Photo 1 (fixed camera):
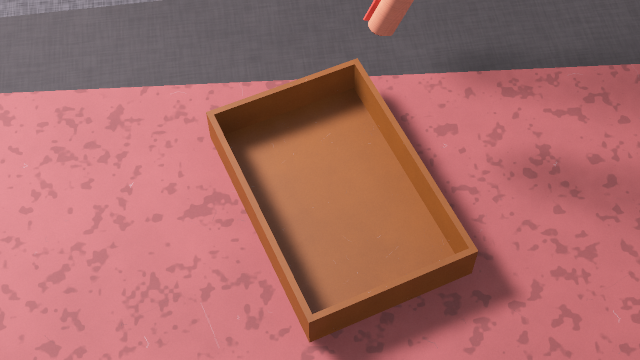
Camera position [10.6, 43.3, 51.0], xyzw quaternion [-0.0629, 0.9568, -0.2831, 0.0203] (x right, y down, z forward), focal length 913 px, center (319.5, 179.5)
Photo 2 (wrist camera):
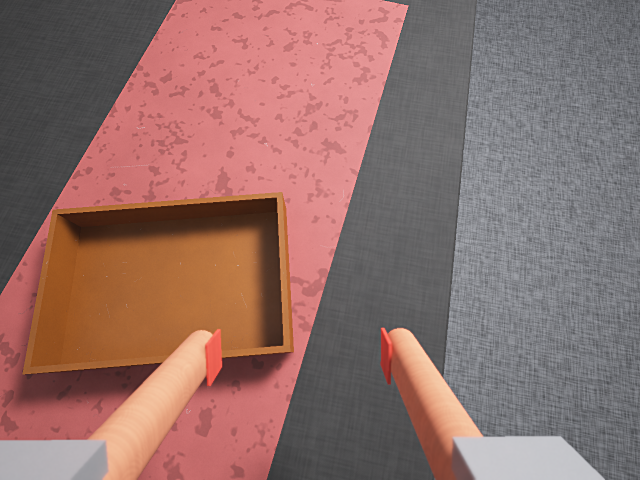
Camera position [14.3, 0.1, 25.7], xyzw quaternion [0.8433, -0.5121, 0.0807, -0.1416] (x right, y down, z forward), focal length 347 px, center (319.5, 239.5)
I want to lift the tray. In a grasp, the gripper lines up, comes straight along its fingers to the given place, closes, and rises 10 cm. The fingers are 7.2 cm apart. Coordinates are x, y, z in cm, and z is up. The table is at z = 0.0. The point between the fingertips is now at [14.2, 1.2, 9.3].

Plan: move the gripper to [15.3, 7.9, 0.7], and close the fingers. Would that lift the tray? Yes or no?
No

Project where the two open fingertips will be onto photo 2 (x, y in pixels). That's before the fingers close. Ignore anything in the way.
[185, 292] and [284, 291]

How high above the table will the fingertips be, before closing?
0.7 cm

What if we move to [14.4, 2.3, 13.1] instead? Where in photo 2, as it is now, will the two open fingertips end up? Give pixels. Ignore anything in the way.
[167, 324] and [371, 322]

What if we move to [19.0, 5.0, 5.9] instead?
[227, 245] and [347, 243]
